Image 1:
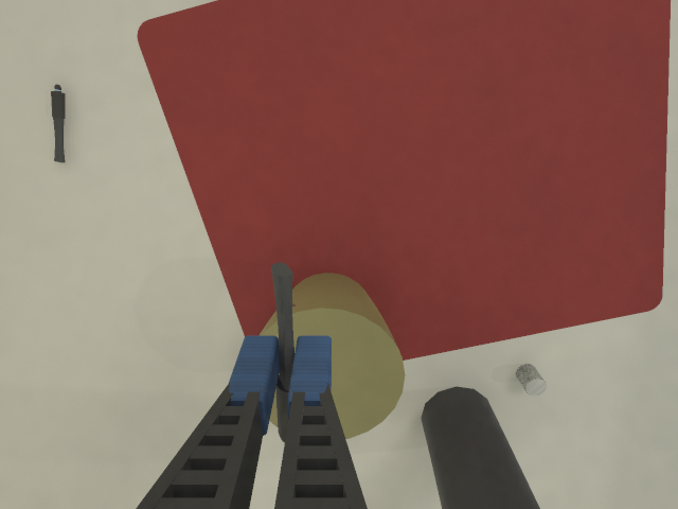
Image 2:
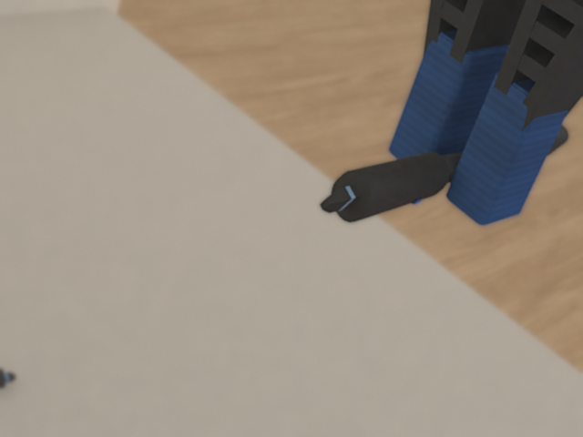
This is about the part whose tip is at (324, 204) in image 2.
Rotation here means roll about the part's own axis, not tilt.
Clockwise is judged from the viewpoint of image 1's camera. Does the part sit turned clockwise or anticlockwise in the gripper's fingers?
Anticlockwise
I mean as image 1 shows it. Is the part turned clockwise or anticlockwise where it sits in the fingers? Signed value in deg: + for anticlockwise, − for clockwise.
25
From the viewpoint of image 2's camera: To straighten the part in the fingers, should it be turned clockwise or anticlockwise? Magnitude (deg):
25 degrees anticlockwise
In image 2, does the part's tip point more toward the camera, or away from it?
Toward
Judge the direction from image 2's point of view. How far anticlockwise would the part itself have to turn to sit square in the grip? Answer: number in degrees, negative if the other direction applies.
25
